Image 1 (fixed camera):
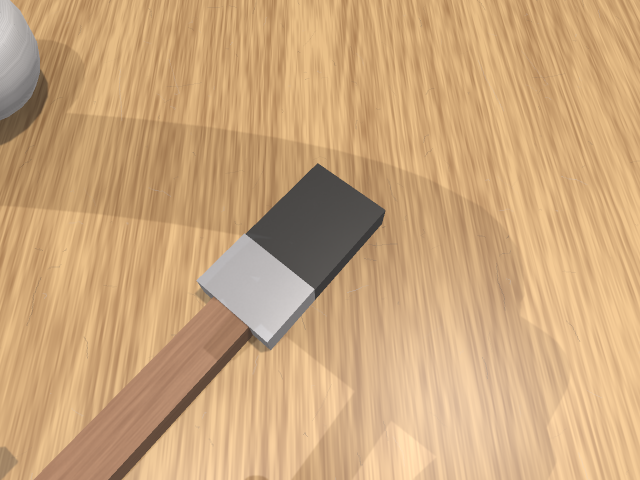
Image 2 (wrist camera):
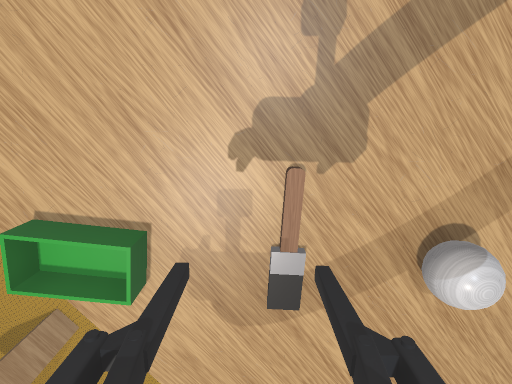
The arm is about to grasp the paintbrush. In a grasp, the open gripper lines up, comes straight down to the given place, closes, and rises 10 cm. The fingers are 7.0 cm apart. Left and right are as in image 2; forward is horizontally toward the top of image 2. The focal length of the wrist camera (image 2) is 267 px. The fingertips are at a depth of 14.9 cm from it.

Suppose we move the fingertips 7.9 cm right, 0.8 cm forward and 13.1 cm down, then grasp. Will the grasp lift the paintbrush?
No.
